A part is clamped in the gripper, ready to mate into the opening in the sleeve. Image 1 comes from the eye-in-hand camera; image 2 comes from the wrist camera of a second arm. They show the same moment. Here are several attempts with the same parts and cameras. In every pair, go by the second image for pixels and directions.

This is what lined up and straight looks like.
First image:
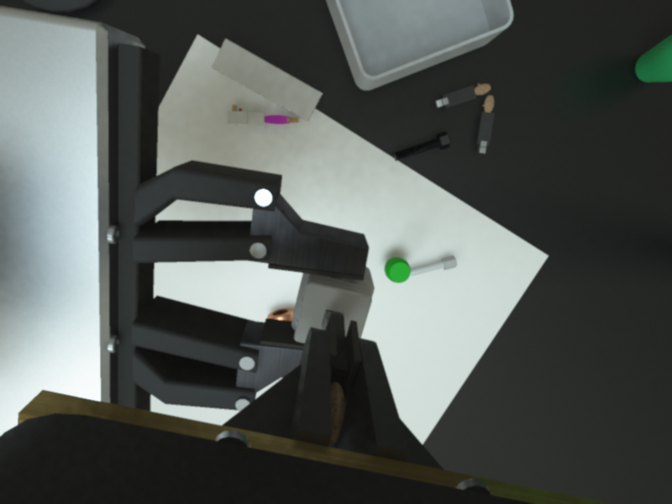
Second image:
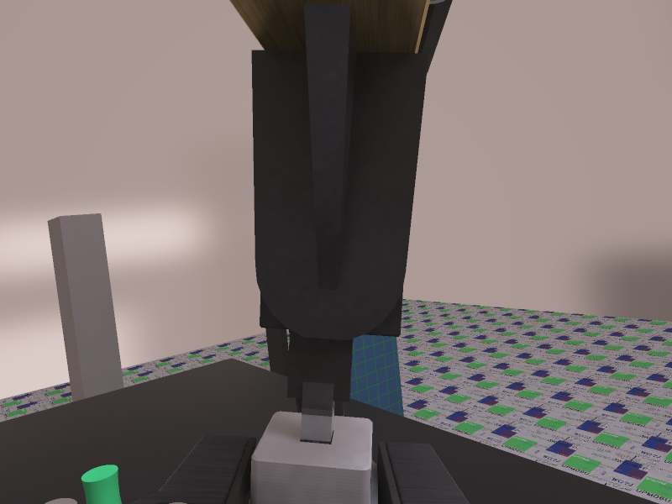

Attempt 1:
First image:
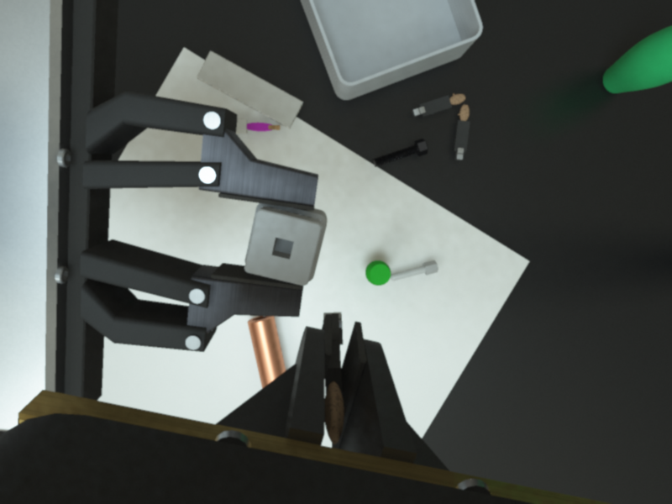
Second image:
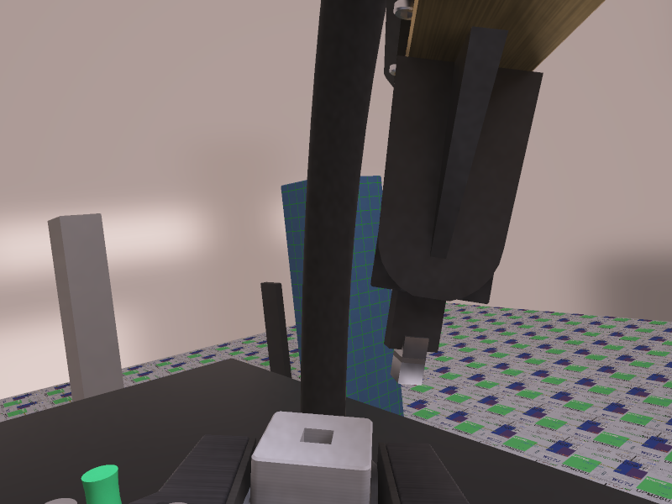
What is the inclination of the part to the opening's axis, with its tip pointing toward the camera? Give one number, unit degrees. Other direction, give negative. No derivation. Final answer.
1
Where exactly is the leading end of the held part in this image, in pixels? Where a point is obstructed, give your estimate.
(405, 380)
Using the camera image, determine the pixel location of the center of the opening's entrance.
(317, 435)
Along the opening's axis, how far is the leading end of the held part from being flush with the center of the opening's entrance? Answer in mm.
5 mm

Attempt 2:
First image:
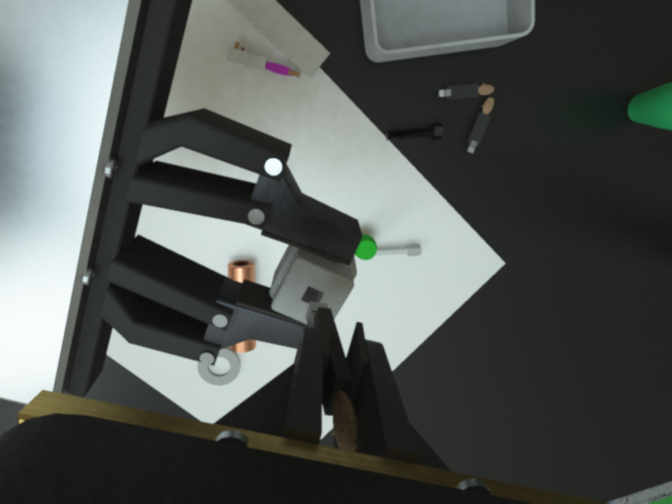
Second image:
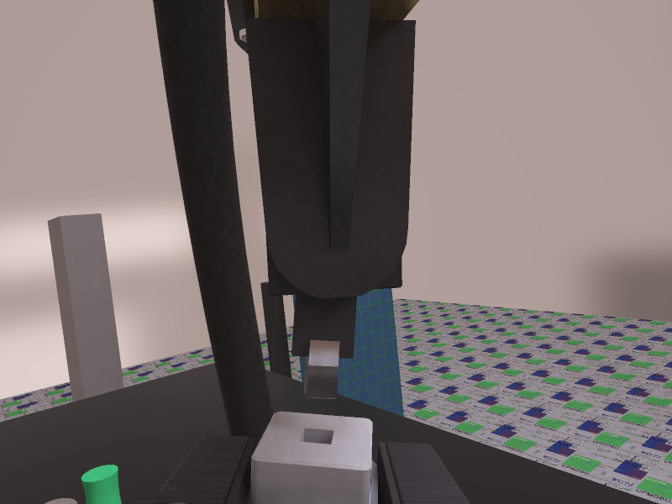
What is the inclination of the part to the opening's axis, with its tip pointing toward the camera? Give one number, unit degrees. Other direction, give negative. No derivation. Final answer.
10
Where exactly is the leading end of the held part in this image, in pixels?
(319, 395)
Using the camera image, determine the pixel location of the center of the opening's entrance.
(317, 435)
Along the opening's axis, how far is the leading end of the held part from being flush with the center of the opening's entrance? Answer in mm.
7 mm

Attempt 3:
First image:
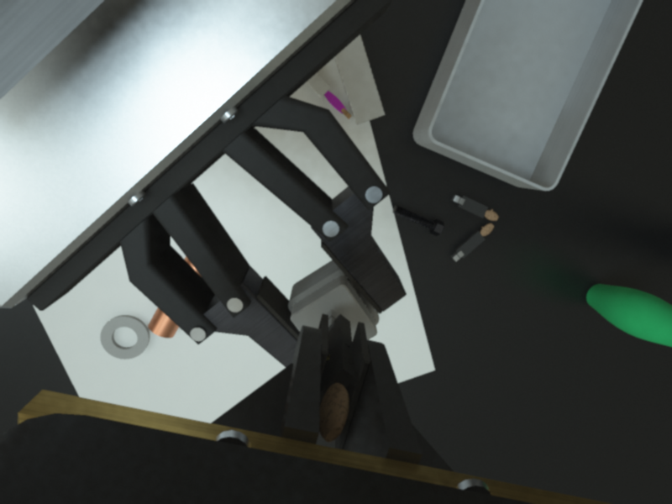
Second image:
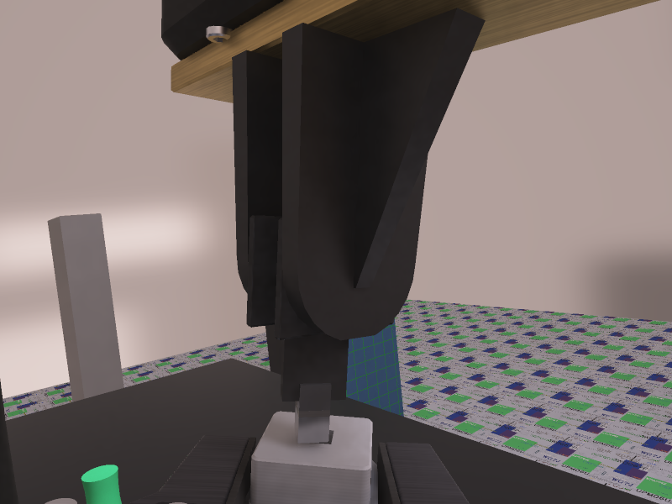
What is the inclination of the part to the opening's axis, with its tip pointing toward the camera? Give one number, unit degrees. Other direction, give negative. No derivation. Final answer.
0
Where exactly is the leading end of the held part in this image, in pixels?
(311, 436)
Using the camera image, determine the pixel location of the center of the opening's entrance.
(317, 435)
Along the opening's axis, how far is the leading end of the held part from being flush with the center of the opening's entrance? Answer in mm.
1 mm

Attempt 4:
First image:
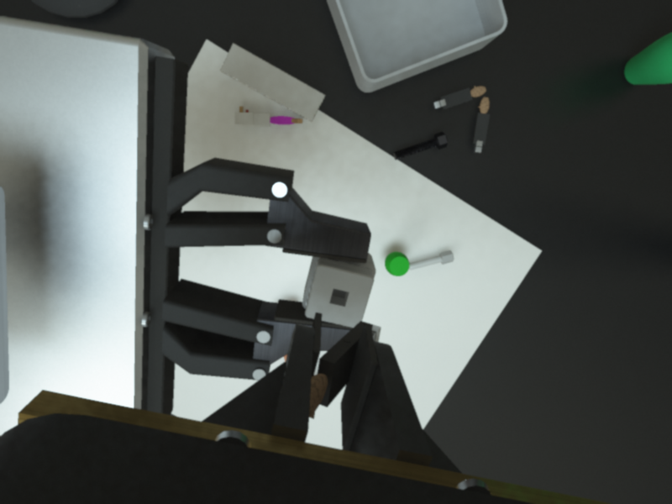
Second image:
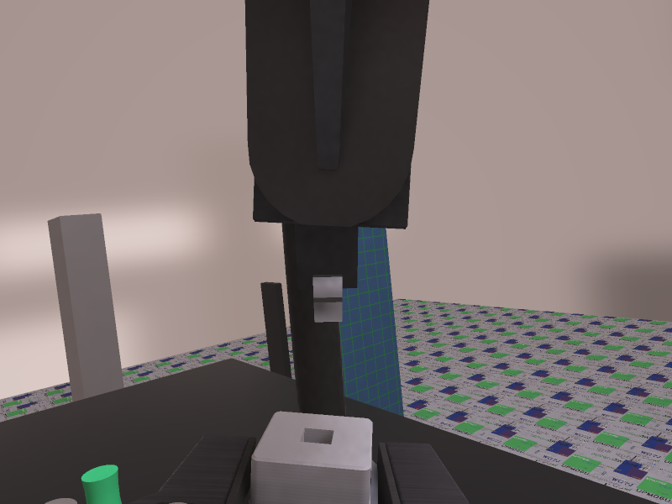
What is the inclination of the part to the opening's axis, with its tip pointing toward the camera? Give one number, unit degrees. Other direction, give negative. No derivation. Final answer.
-24
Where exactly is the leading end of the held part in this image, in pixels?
(328, 314)
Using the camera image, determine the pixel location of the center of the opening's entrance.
(317, 435)
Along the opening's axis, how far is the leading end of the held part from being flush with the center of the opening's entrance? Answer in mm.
20 mm
